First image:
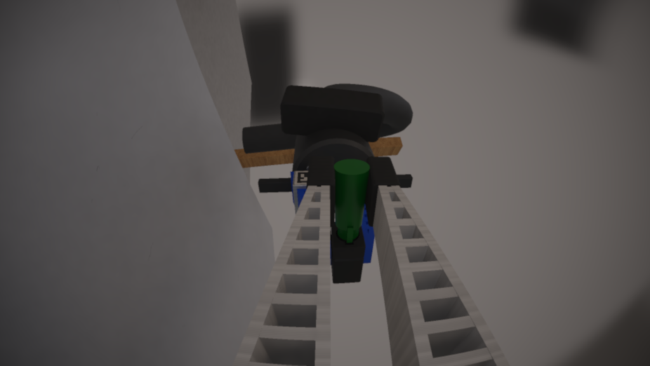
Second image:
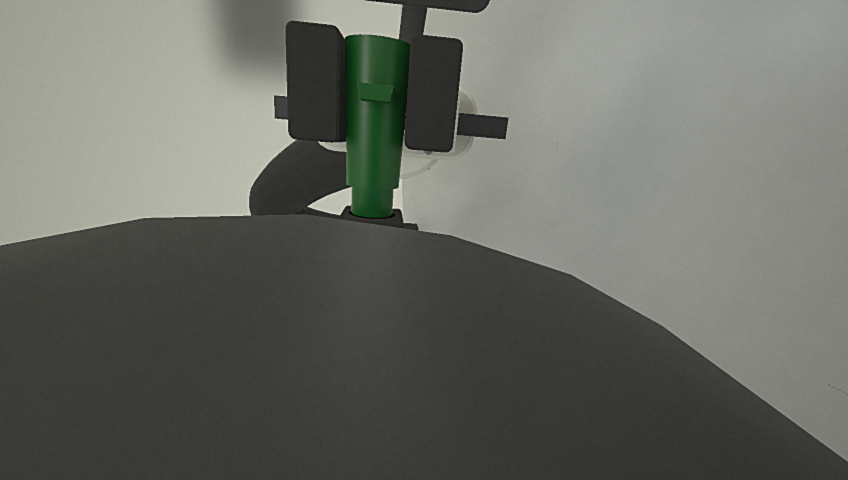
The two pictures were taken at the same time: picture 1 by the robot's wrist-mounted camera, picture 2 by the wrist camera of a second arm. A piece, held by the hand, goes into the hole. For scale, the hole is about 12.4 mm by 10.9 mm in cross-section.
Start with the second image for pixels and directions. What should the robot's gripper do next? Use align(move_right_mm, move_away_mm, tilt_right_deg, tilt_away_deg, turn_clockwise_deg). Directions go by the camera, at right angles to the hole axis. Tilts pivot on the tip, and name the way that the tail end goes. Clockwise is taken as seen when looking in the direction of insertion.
align(0.1, 0.1, 0, 0, 0)
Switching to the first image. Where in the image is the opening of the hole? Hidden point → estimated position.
(347, 233)
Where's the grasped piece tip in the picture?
(347, 233)
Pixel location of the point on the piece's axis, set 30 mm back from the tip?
(351, 178)
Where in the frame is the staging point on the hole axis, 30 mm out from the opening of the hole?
(351, 179)
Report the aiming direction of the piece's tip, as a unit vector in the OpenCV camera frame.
[0.00, 0.82, 0.57]
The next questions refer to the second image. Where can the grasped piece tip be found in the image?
(371, 213)
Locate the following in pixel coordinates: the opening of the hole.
(372, 213)
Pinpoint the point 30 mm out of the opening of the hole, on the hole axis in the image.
(378, 73)
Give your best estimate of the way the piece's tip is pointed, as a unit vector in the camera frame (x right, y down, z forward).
[-0.08, 0.95, 0.29]
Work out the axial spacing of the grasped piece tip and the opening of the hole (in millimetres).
0.2 mm
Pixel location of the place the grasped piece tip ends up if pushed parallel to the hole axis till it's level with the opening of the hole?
(371, 213)
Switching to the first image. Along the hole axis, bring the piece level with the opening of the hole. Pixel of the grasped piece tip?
(347, 233)
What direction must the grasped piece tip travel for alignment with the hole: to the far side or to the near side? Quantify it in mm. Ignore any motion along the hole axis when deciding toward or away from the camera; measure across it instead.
near side, 0.1 mm
